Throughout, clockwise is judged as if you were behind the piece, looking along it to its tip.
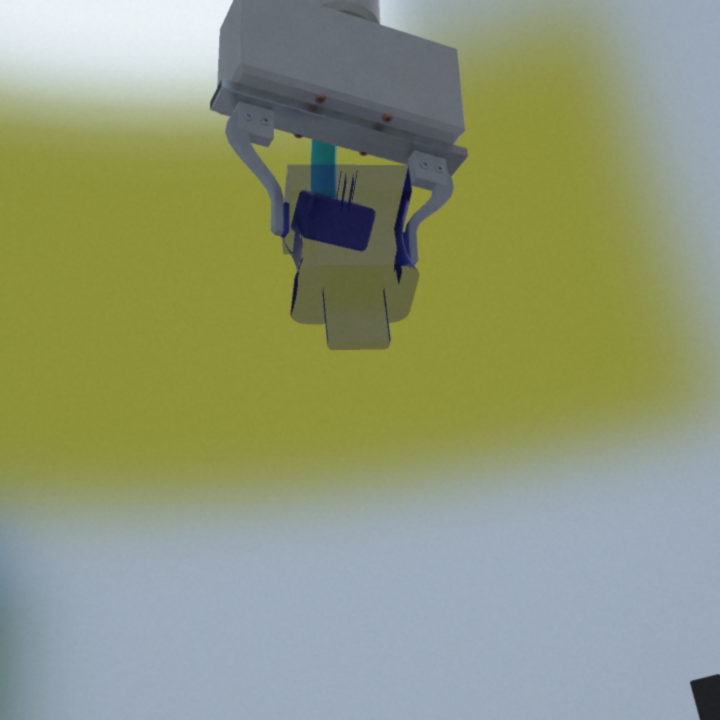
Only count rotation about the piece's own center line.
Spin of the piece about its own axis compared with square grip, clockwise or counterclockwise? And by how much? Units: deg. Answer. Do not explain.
Clockwise, 17.9 deg
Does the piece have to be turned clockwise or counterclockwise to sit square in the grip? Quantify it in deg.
Counterclockwise, 17.9 deg
